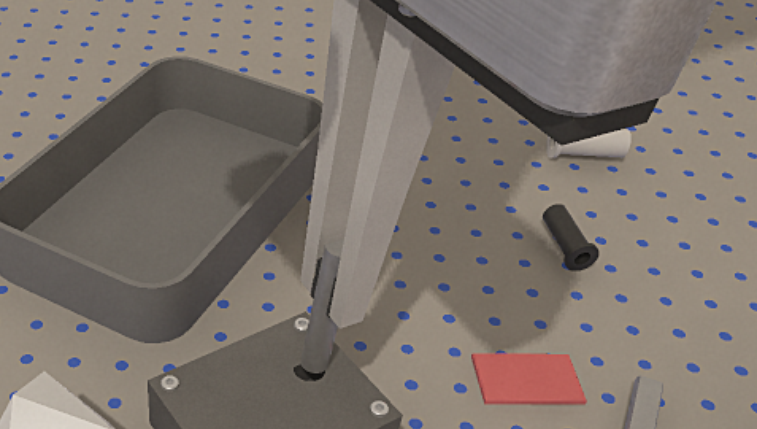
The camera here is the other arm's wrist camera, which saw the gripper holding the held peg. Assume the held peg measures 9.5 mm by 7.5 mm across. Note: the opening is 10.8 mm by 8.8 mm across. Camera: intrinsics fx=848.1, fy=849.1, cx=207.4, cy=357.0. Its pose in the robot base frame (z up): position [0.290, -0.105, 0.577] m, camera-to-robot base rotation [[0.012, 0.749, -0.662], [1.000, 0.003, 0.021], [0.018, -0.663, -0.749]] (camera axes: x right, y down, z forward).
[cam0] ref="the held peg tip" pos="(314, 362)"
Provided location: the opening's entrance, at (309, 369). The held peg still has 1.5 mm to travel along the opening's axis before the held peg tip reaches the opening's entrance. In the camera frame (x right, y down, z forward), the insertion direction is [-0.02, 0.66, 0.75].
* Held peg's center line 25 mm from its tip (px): (326, 308)
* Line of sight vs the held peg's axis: 44 degrees
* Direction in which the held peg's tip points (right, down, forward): [-0.07, 0.68, 0.73]
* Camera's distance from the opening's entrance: 28.7 cm
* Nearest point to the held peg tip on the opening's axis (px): (309, 366)
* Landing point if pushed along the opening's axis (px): (313, 365)
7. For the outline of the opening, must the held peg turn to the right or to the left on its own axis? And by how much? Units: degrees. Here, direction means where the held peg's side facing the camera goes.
4 degrees right
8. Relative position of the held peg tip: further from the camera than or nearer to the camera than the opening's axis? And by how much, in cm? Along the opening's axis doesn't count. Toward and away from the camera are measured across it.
0.19 cm further
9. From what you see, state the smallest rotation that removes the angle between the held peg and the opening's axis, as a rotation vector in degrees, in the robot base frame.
[3, 2, 0]
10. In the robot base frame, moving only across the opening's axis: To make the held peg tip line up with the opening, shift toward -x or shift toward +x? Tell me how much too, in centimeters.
0.16 cm +x
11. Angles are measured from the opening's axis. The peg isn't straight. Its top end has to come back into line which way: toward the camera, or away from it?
toward
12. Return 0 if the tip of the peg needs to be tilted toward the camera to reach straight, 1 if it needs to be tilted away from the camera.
1
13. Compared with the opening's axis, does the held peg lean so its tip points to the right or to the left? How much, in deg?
2 degrees left
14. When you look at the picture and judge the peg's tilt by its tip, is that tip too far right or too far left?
The tip is too far left.
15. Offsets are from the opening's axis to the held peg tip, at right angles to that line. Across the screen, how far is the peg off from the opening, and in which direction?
1.2 mm to the right
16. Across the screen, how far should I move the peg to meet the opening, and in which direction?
1.2 mm to the left
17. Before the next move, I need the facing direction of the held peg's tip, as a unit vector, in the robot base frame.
[0.03, -0.05, -1.00]
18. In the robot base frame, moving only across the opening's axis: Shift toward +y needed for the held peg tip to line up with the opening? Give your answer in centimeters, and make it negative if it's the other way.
-0.16
